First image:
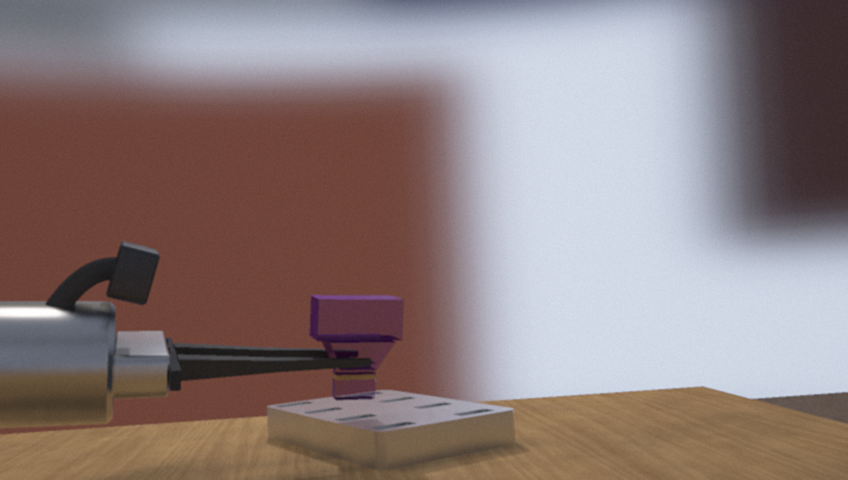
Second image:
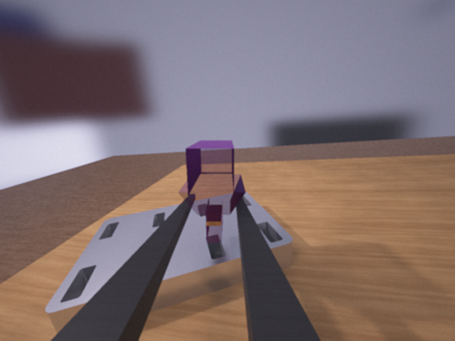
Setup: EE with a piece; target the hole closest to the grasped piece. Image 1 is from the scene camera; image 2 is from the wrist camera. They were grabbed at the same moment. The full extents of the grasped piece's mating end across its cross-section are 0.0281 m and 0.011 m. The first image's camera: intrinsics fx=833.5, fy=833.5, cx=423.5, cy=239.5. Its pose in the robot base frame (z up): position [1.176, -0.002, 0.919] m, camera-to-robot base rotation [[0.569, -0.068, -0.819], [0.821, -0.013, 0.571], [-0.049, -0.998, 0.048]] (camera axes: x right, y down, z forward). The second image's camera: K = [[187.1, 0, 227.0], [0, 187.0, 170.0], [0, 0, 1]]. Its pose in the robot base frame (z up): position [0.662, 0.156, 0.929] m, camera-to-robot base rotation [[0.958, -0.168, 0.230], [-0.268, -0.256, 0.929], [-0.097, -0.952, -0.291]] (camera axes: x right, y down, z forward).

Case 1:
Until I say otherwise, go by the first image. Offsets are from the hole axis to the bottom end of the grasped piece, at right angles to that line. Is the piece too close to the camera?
Yes.

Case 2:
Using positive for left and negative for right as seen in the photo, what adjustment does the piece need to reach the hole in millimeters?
-1 mm

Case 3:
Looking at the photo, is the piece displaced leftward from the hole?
Yes

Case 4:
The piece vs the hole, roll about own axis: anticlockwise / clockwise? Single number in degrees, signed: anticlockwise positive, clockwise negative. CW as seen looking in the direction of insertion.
-15

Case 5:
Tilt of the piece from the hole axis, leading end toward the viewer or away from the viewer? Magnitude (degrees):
5 degrees away

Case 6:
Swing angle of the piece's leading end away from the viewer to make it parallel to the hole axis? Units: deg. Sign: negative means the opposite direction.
-5

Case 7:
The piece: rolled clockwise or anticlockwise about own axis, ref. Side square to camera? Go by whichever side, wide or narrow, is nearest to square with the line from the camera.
Anticlockwise

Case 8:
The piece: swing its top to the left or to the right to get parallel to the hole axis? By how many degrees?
5 degrees left

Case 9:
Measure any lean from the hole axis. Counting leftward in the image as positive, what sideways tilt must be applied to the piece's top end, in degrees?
5°
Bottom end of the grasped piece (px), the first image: (353, 398)
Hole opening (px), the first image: (356, 417)
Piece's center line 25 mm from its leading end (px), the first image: (354, 361)
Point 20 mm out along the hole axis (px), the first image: (354, 387)
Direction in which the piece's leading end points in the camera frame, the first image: [-0.04, 1.00, 0.02]
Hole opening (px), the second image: (215, 245)
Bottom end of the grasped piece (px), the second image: (215, 232)
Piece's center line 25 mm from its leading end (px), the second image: (214, 202)
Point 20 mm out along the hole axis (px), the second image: (212, 224)
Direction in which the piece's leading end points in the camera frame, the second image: [0.00, 0.97, 0.23]
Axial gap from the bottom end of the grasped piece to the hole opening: 13 mm
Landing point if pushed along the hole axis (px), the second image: (217, 246)
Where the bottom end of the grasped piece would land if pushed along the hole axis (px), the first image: (354, 418)
